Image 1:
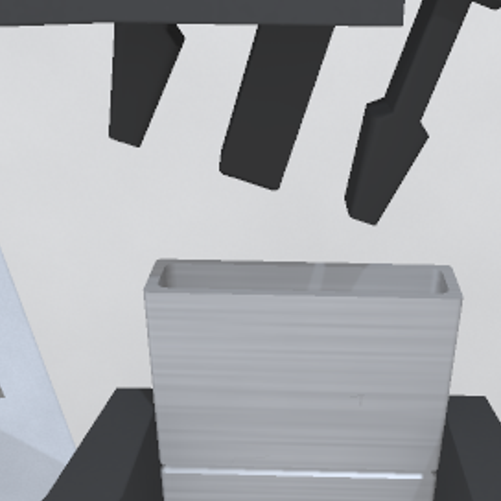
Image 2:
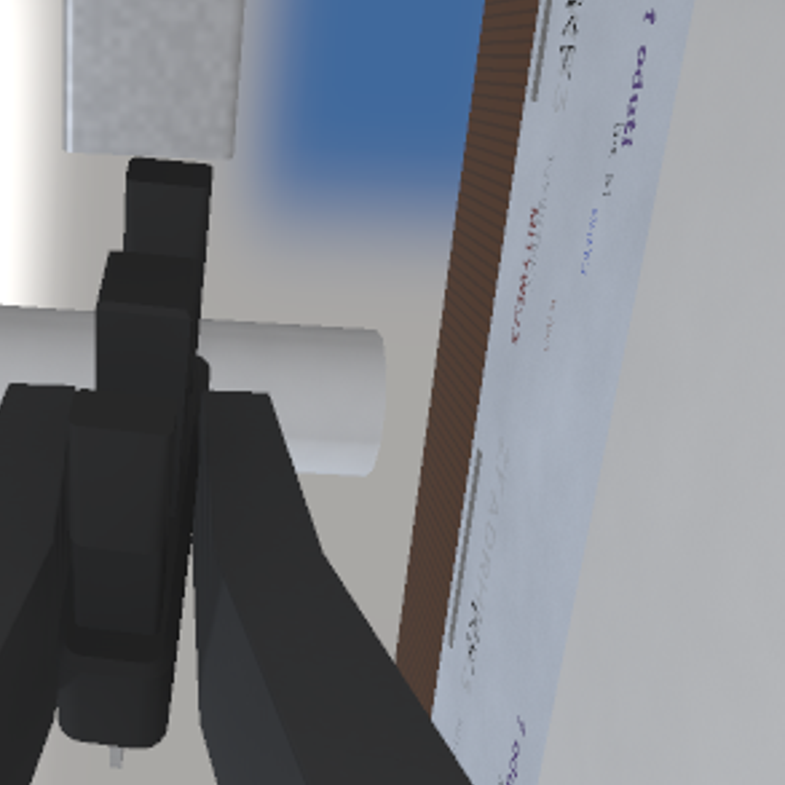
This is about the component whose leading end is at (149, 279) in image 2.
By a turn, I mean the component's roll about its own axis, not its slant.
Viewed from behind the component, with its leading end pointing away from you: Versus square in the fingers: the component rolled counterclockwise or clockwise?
Counterclockwise
